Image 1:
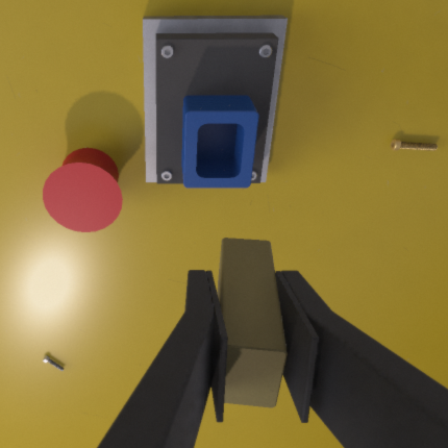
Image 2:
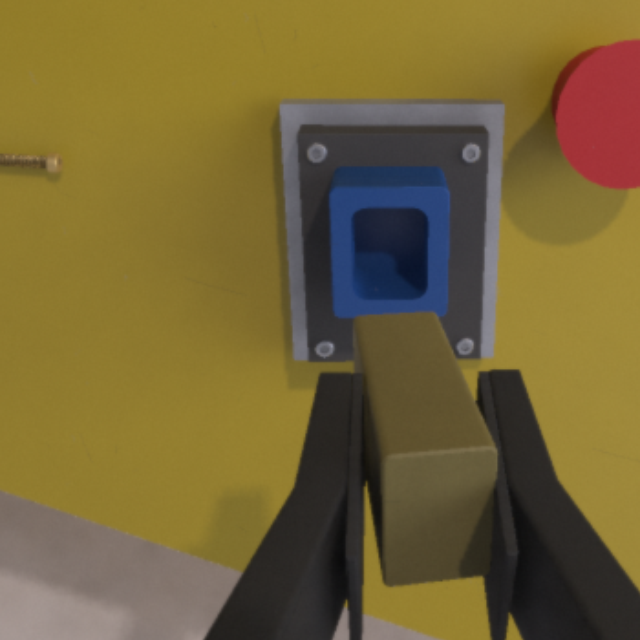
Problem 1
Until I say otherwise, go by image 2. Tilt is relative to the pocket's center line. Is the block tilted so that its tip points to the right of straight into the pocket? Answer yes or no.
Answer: no
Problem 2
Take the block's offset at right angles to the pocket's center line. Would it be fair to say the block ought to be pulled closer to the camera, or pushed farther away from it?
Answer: pushed
